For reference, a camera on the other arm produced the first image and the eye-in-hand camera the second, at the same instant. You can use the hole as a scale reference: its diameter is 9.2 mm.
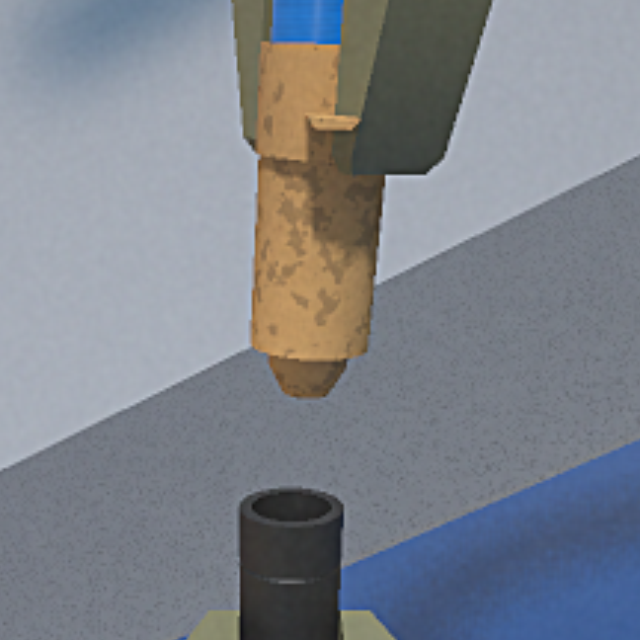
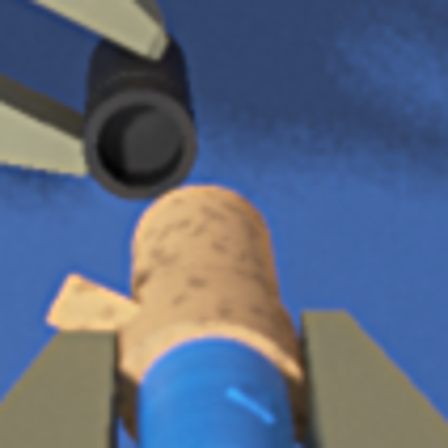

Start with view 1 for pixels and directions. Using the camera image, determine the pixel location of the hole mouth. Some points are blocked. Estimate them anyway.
(291, 506)

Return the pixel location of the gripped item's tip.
(305, 392)

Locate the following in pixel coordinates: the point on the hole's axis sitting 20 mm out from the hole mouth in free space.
(295, 328)

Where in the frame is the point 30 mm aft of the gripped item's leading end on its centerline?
(327, 98)

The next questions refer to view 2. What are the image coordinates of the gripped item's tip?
(200, 228)

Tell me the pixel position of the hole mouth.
(140, 146)

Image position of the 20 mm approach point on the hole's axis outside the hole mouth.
(142, 214)

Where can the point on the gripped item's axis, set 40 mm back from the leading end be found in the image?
(214, 437)

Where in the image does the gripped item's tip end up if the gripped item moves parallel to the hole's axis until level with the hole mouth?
(195, 190)

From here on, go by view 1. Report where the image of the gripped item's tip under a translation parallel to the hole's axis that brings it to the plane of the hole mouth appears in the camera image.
(303, 483)

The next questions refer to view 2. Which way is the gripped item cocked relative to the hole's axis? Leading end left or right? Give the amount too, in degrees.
Right, 1°

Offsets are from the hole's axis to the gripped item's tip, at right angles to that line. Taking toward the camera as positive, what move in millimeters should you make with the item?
5.3 mm

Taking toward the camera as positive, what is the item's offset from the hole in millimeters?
-5.3 mm

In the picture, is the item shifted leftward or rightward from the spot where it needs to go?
It's shifted rightward.

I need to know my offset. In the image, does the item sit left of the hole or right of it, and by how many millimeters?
Right of it, 5.4 mm

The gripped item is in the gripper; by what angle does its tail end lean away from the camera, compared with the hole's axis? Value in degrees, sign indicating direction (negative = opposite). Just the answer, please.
2

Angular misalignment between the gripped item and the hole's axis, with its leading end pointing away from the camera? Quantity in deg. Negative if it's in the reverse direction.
-2

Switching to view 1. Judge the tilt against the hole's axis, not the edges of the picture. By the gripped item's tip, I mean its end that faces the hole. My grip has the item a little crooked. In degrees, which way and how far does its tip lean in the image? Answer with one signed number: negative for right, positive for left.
3°

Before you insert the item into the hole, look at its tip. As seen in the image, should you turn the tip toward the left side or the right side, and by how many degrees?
The right side, 3 degrees
